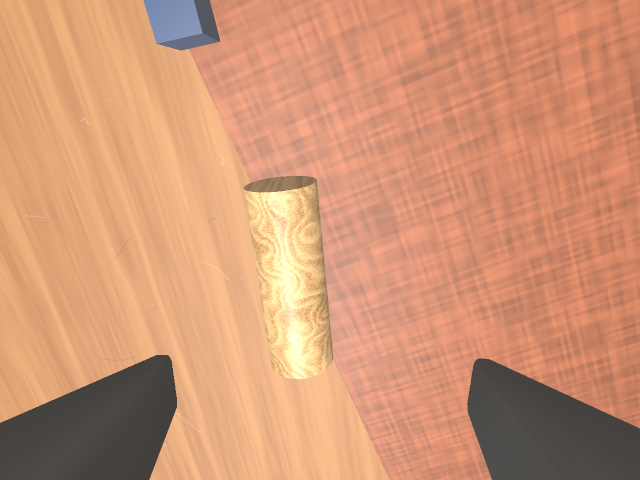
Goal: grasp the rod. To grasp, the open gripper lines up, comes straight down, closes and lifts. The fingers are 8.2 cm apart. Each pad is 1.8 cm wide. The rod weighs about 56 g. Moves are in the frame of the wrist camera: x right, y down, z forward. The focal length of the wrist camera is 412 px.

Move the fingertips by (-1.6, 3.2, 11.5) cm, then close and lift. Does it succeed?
Yes

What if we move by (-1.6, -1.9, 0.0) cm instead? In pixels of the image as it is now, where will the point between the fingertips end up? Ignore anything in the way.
(263, 314)

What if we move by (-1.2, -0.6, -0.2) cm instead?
(276, 364)

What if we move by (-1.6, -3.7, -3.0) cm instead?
(243, 252)

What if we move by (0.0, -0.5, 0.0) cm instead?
(321, 365)

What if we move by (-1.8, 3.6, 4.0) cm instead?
(272, 440)

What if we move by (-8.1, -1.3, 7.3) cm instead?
(143, 298)

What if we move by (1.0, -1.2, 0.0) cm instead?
(357, 341)

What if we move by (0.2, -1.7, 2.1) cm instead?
(326, 308)
